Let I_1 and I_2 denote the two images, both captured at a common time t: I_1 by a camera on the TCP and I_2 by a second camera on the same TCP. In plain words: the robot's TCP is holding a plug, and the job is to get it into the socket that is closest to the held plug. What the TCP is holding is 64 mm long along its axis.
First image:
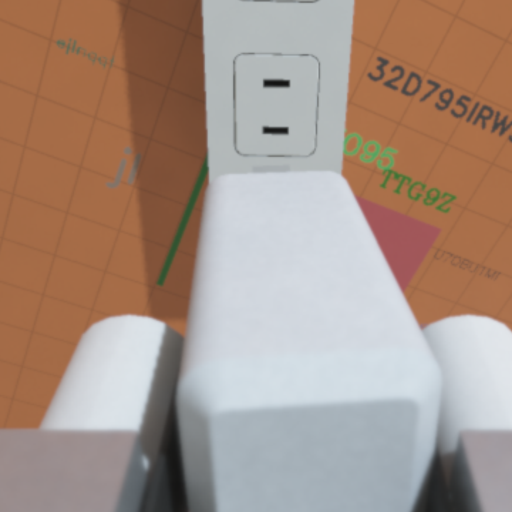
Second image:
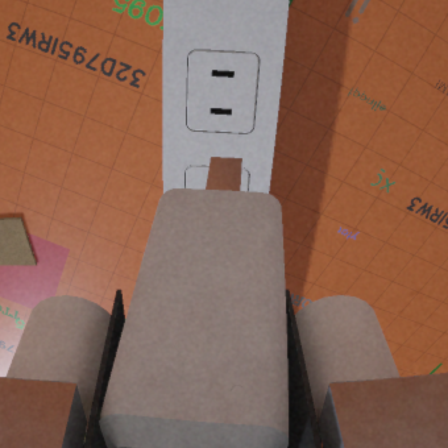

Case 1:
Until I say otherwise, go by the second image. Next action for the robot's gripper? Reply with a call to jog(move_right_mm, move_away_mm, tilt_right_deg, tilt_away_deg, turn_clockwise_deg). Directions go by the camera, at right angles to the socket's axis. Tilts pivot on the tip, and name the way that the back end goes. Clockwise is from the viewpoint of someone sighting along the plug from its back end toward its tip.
jog(-1.5, 0.0, 3, -3, 2)
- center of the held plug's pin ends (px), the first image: (271, 203)
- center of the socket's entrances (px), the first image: (276, 107)
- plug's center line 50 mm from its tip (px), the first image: (298, 390)
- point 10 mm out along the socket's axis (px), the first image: (276, 118)
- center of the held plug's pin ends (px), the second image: (225, 186)
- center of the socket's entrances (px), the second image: (222, 92)
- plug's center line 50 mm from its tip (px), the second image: (203, 394)
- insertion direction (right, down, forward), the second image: [0.05, -0.56, 0.83]
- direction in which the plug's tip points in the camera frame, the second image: [0.09, -0.61, 0.79]
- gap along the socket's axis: 59.2 mm
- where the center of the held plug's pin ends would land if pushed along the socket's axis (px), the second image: (226, 93)
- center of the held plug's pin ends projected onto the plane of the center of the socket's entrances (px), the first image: (270, 107)
